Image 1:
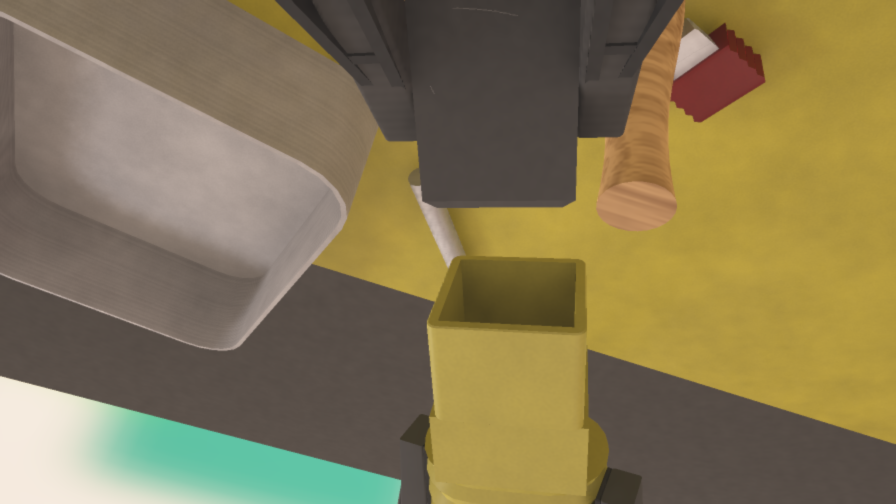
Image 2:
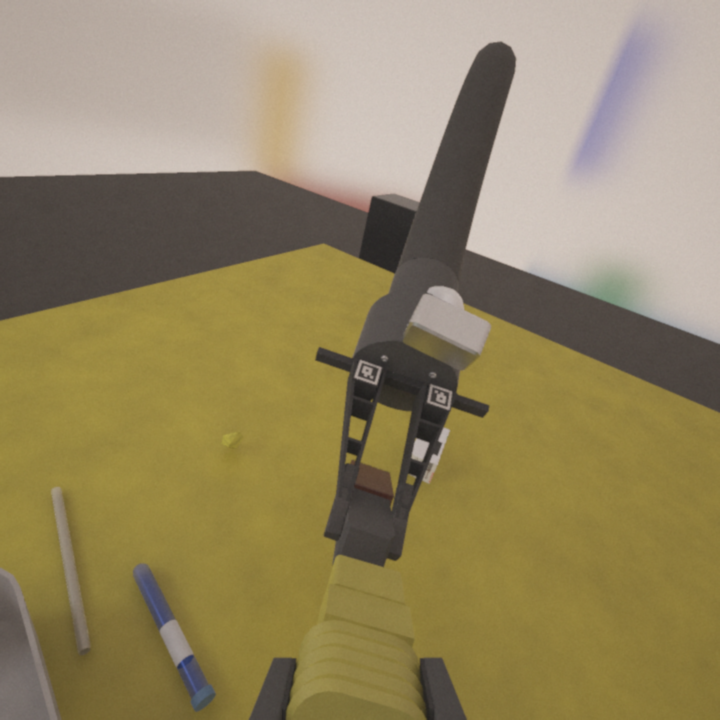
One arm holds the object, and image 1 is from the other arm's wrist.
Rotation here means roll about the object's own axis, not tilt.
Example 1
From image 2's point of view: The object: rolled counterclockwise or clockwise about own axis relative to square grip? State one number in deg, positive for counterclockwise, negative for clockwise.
-16
